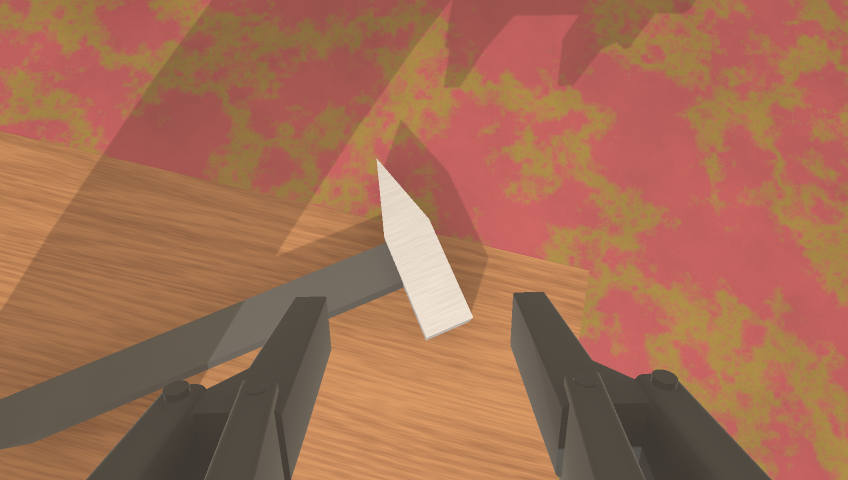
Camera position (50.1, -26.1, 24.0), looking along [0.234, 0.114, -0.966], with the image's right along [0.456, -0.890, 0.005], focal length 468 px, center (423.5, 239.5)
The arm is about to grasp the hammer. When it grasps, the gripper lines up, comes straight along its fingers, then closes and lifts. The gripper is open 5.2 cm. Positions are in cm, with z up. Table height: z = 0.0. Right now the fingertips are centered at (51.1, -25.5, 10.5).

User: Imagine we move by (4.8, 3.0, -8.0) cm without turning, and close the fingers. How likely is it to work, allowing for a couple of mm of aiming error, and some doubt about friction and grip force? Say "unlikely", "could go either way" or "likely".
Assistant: could go either way
